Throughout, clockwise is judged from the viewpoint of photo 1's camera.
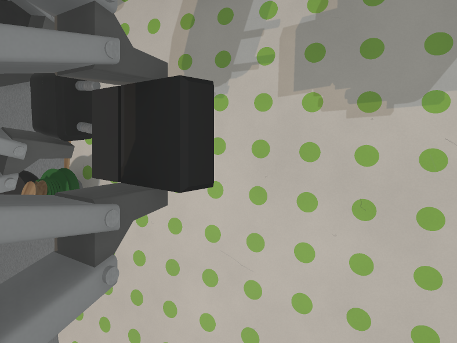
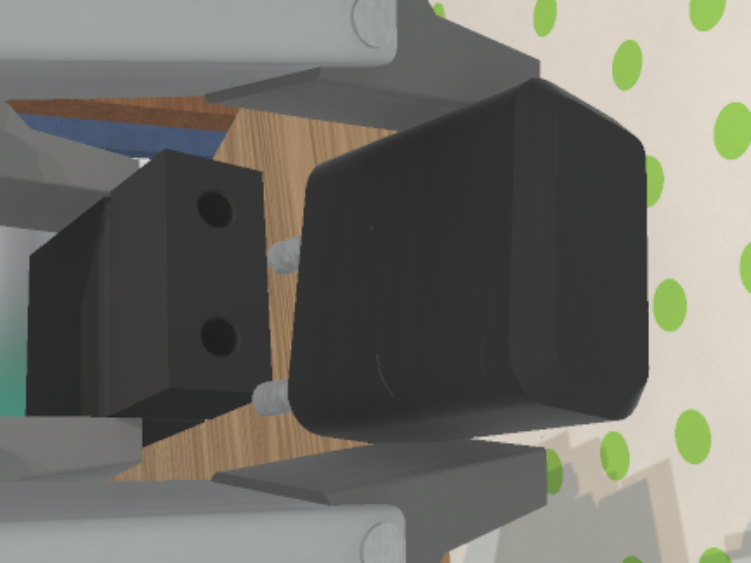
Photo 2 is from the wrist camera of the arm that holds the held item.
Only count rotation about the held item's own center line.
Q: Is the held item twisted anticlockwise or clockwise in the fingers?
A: anticlockwise
